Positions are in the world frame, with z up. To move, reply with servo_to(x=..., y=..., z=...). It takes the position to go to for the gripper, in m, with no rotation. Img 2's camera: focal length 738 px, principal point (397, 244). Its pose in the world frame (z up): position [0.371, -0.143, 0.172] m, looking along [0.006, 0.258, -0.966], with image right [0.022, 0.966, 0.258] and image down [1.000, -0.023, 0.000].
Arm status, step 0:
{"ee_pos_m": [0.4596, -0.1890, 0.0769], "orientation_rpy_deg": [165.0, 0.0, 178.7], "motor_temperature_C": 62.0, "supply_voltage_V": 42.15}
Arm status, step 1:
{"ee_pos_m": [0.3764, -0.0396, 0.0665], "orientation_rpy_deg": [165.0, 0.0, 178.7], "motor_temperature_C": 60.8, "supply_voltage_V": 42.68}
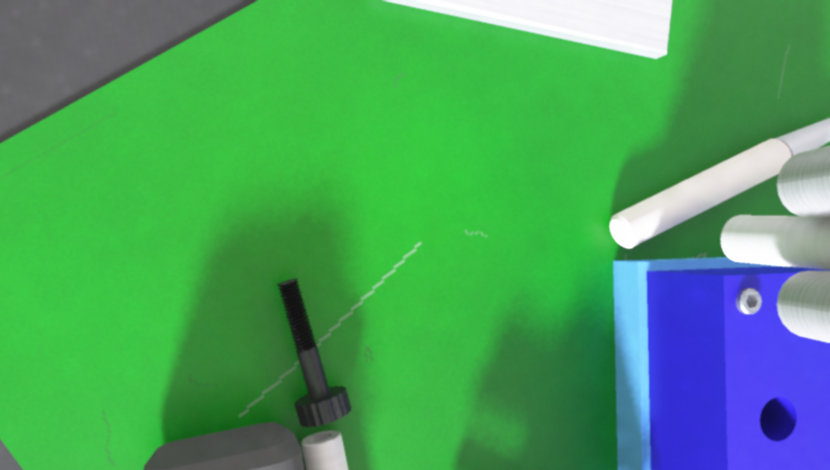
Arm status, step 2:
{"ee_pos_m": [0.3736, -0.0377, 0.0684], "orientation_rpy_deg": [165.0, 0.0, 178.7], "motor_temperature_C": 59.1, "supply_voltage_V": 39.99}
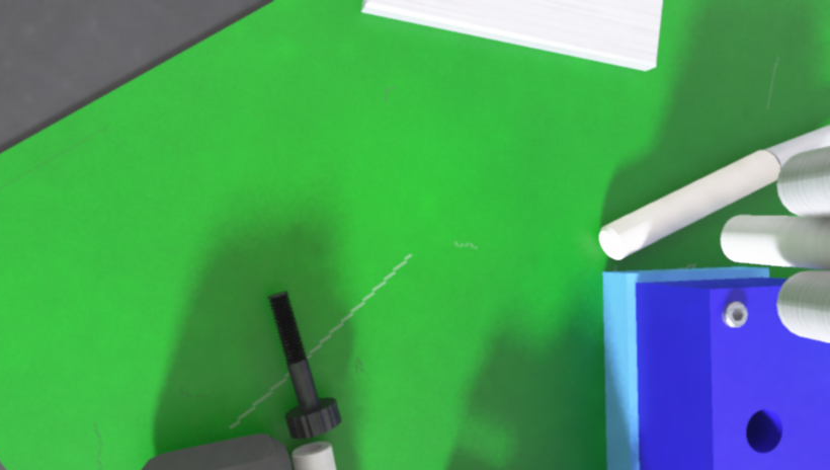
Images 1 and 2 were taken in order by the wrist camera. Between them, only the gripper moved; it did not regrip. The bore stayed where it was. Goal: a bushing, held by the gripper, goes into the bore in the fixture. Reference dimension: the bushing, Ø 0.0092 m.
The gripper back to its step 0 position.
servo_to(x=0.4596, y=-0.1890, z=0.0769)
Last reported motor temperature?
59.1 C
